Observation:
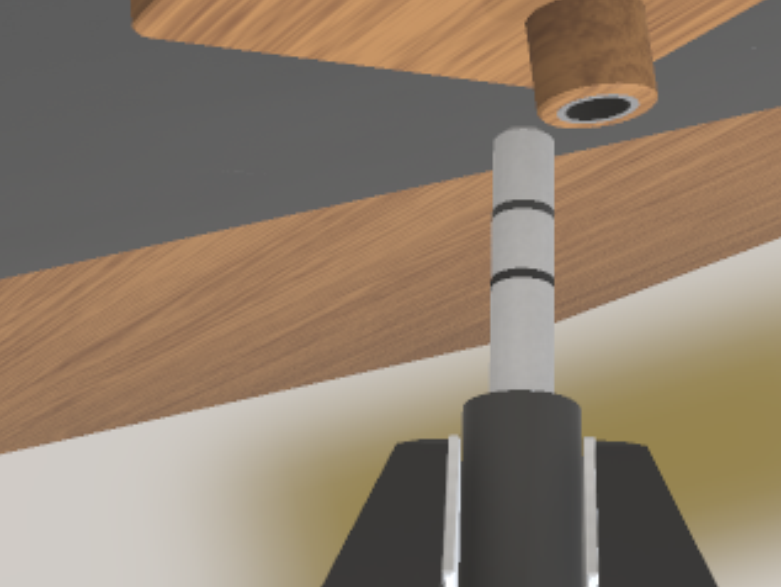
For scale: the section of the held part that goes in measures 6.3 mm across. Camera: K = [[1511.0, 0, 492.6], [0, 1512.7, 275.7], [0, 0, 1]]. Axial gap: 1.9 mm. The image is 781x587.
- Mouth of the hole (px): [597, 109]
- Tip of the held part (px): [524, 135]
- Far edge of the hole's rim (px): [598, 119]
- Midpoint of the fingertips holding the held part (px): [521, 460]
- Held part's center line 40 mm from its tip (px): [520, 511]
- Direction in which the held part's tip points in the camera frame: [0.02, -0.92, 0.40]
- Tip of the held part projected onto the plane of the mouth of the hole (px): [521, 118]
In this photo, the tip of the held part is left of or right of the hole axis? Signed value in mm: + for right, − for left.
-8.0
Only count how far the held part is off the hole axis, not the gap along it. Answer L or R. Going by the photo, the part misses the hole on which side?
L
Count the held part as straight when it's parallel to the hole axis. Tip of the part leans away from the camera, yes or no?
Yes
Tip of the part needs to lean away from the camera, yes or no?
No
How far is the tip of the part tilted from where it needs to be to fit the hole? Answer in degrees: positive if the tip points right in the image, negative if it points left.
+6°
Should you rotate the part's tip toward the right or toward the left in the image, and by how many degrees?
Toward the left, 6°
